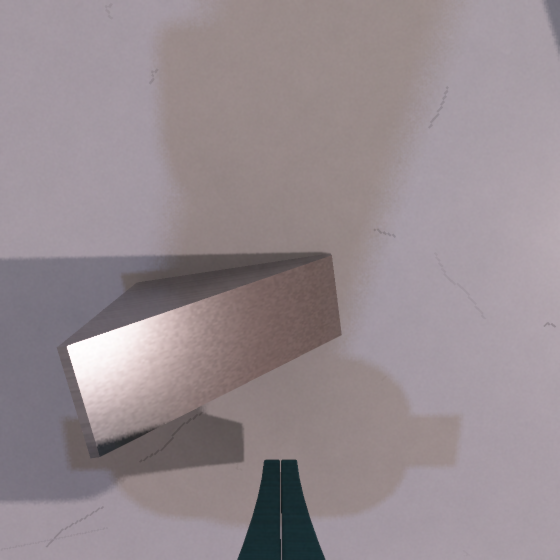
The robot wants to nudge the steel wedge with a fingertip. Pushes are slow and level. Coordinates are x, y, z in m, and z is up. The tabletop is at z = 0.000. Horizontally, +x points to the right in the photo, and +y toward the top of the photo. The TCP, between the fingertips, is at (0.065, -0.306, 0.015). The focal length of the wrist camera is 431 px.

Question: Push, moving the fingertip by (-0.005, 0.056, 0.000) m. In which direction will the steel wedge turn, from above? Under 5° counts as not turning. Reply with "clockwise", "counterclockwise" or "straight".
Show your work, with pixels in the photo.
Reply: The push goes from (280, 478) to (263, 300).
In the photo, it goes mostly up.
The center of mass is at (203, 331).
The push's line passes right of the center of mass.
Pushing up, right of the center of mass, turns it counterclockwise.
Answer: counterclockwise
